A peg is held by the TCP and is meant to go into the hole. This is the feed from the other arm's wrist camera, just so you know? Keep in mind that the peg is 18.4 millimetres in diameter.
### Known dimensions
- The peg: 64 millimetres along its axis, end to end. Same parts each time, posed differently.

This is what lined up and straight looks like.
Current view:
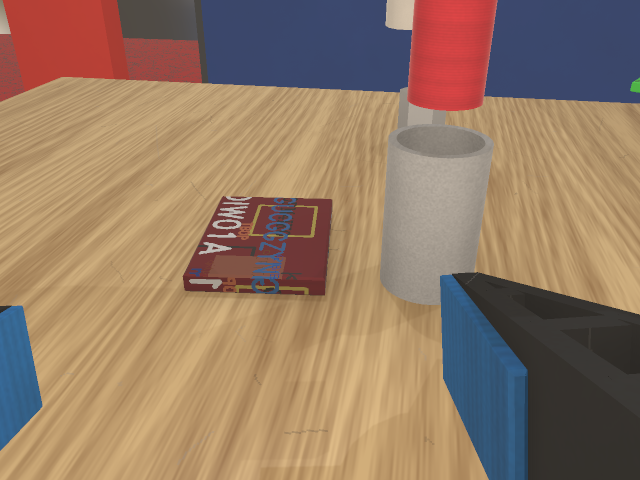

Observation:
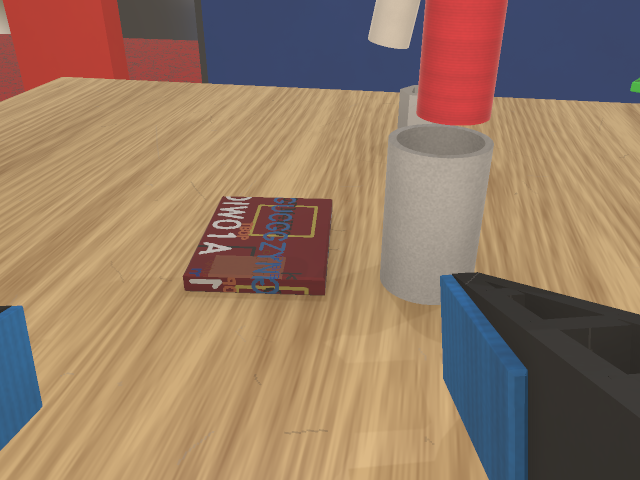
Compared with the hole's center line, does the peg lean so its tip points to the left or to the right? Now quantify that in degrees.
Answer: 0 degrees
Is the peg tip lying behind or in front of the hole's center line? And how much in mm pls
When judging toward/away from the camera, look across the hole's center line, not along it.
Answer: Behind, 2.1 mm
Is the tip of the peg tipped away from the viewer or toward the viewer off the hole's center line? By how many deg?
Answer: 0 degrees
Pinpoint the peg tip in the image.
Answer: [453, 114]

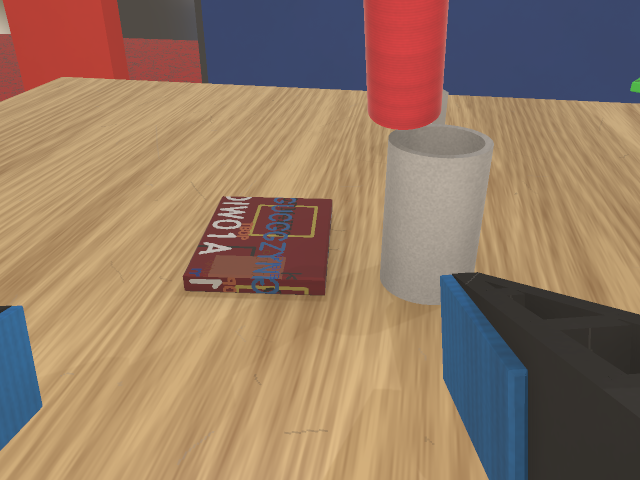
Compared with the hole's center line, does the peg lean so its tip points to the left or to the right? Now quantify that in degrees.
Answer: Right, 2 degrees
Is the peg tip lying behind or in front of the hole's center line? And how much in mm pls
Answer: Behind, 0.8 mm
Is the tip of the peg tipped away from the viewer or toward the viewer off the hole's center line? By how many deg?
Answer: Away, 17 degrees
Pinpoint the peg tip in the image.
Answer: [404, 108]

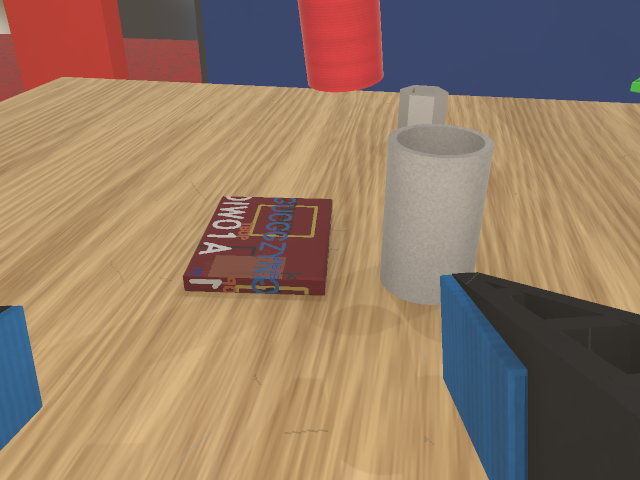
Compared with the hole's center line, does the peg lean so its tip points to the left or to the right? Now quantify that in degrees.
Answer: Right, 6 degrees
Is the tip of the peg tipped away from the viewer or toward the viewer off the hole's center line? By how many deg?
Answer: Away, 6 degrees
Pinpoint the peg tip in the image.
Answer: [345, 78]

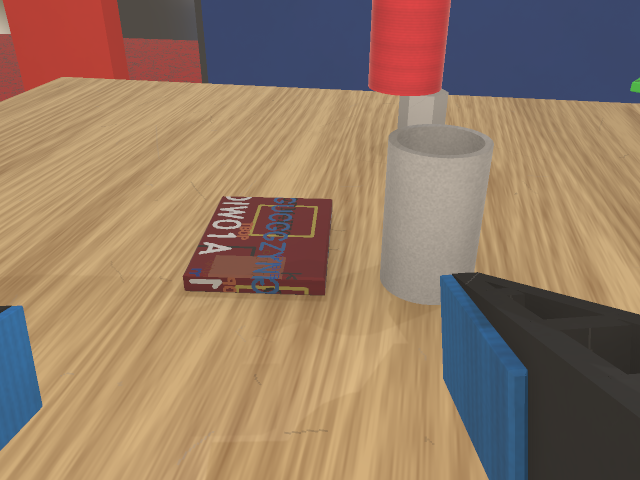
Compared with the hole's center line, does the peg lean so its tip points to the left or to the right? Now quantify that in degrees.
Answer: 0 degrees
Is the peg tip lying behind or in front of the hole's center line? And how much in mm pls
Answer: Behind, 4.2 mm
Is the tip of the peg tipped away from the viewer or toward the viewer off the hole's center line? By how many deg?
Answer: 0 degrees
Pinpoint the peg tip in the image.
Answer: [404, 86]

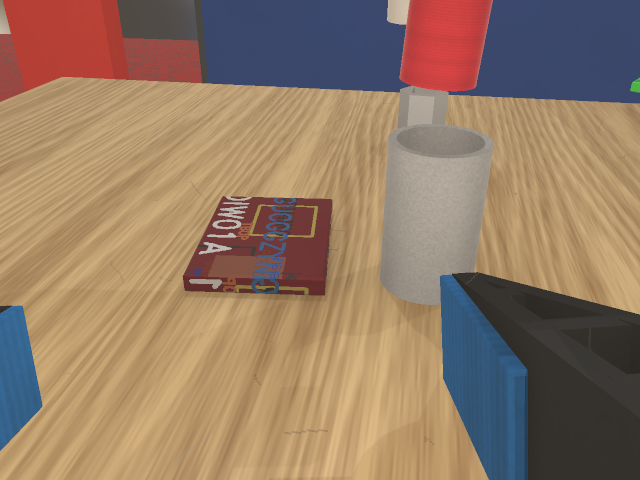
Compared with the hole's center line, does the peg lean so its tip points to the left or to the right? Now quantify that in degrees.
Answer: Left, 4 degrees
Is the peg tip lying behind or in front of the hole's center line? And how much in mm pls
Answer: In front, 0.6 mm
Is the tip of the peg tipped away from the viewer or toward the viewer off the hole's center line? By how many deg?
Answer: Toward, 1 degree
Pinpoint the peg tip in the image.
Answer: [437, 81]

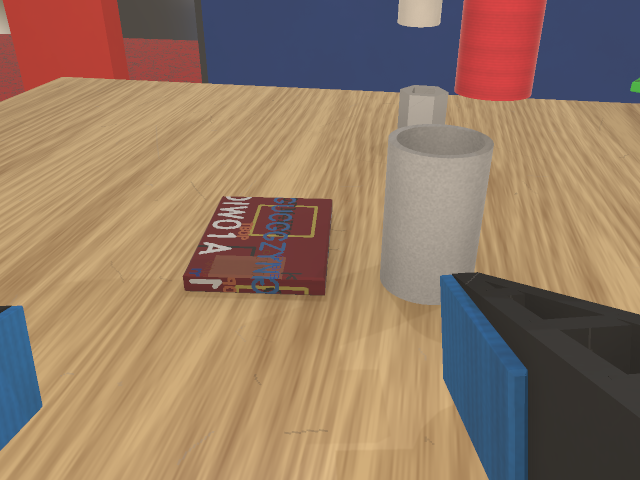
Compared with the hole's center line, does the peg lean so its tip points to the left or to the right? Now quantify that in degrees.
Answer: Right, 1 degree
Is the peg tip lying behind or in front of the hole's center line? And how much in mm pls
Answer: Behind, 5.4 mm
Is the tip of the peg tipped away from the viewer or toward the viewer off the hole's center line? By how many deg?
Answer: Toward, 2 degrees
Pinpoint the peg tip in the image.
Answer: [492, 92]
